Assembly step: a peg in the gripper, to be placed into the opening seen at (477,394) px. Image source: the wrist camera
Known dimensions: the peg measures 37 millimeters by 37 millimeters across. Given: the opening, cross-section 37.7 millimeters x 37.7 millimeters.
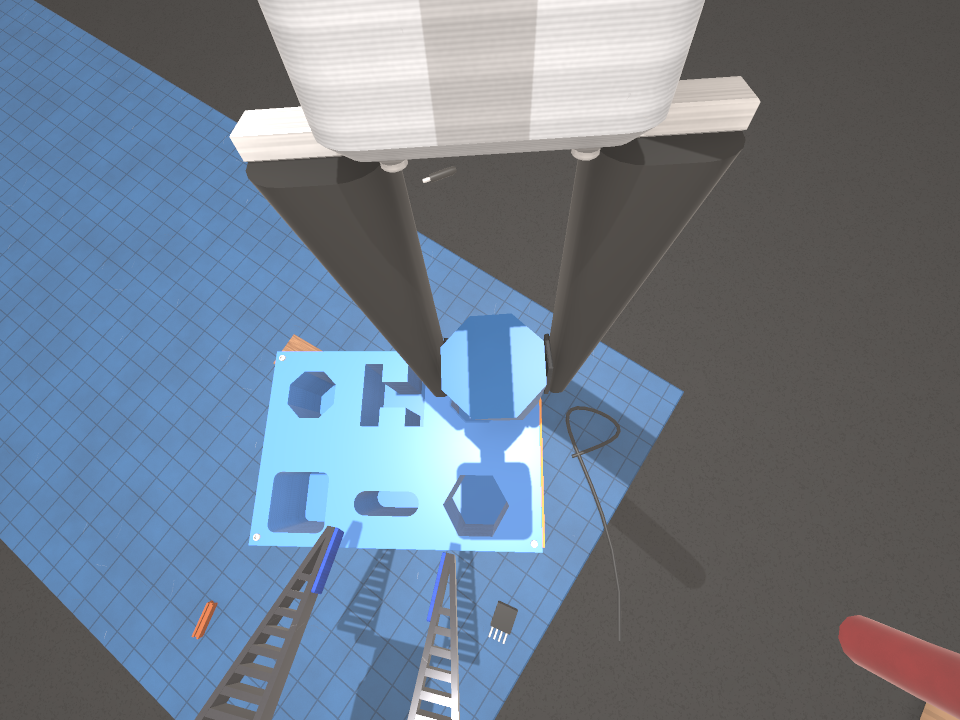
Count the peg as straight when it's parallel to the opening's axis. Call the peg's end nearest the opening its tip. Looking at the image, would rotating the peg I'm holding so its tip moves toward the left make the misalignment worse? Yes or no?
No
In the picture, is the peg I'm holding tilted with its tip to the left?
No
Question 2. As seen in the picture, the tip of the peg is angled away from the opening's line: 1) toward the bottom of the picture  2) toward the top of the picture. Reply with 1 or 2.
2
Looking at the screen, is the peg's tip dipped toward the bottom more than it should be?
No
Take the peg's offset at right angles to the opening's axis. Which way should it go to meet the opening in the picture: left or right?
Left
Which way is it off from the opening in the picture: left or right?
Right
